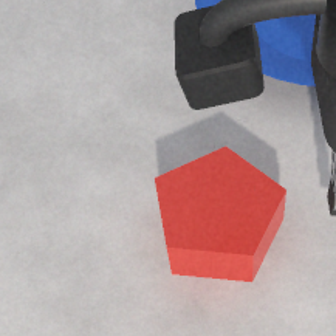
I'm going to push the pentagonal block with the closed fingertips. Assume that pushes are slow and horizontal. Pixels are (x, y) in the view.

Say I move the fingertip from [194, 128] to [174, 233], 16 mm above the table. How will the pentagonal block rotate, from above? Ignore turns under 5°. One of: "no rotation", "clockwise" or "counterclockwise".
counterclockwise
